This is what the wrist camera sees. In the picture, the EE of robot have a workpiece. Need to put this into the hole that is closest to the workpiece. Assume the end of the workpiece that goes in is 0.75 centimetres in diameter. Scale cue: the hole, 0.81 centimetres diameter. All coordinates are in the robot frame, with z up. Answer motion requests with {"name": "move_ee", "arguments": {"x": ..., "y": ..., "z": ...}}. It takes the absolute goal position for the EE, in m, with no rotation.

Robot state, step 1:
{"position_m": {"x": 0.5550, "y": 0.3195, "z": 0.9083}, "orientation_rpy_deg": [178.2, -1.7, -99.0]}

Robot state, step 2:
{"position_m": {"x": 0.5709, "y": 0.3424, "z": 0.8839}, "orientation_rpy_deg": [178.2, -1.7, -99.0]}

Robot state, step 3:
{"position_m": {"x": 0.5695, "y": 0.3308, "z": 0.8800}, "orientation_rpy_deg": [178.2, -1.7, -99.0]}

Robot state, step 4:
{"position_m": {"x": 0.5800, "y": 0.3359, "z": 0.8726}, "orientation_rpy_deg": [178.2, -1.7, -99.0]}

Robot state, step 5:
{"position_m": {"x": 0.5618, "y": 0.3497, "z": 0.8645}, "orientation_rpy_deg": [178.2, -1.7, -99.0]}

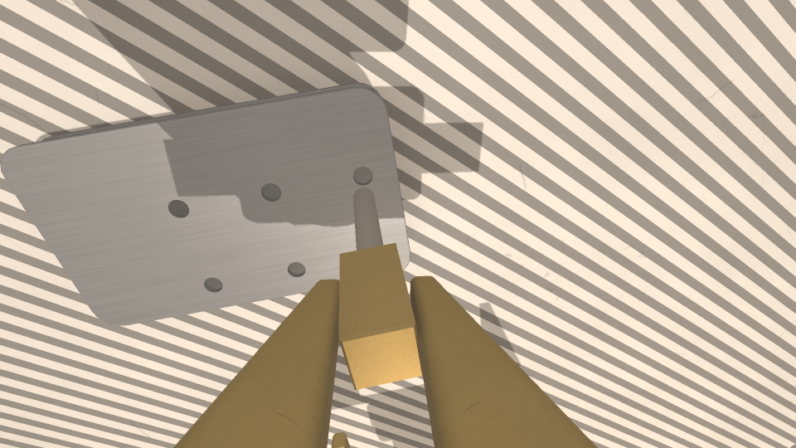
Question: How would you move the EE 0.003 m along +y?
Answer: {"name": "move_ee", "arguments": {"x": 0.5618, "y": 0.3527, "z": 0.8645}}
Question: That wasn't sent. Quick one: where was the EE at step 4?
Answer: {"x": 0.5800, "y": 0.3359, "z": 0.8726}
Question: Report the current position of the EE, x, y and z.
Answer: {"x": 0.5618, "y": 0.3497, "z": 0.8645}
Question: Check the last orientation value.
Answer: [178.2, -1.7, -99.0]
